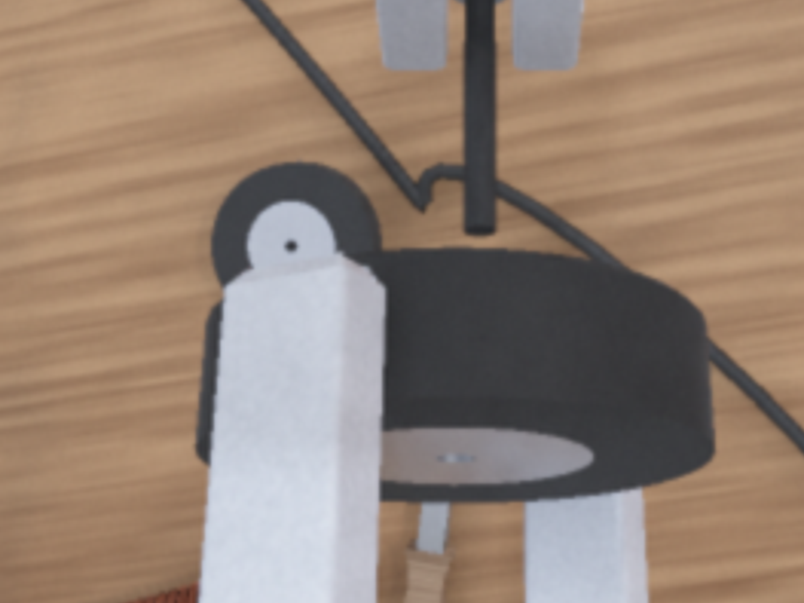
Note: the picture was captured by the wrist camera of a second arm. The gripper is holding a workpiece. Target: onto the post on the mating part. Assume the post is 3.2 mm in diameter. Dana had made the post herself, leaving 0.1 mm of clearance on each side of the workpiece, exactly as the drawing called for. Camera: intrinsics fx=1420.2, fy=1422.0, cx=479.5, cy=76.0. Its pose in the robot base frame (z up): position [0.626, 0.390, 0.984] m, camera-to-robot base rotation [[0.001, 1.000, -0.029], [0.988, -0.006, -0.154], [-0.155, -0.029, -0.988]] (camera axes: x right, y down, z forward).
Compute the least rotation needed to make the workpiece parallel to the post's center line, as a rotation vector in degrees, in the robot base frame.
[0, 0, 0]
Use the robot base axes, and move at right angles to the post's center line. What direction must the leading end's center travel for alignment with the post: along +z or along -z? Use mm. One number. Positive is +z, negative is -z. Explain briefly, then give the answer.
Move right ≈ 2.1 mm, along [0.00, 0.99, -0.16]
Move farther from the camera ≈ 1.6 mm, along [0.42, -0.15, -0.90]
z: 2.1 × -0.16 + 1.6 × -0.9 = -1.8 mm
So: -1.8
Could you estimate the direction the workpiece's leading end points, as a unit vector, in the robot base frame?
[-0.91, -0.06, -0.41]
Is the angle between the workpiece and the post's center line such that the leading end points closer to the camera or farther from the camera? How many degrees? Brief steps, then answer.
If it were straight, the workpiece would be seen about 74° from end-on
It's seen about 74° from end-on
Its rear end leans 74 - 74 = 0°
So: 0°
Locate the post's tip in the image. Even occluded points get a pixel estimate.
(479, 231)
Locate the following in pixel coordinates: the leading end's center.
(456, 327)
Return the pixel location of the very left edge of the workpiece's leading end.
(210, 326)
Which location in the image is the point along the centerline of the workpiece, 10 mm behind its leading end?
(456, 439)
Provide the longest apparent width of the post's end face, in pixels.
34 px
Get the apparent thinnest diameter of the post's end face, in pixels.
12 px
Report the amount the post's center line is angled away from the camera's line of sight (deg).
70°
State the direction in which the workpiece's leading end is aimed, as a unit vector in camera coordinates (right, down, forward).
[0.00, -0.90, 0.44]
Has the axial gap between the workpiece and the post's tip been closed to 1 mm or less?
No
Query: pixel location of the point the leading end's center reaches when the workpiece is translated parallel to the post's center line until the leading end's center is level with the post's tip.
(457, 225)
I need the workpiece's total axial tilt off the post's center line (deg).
0°
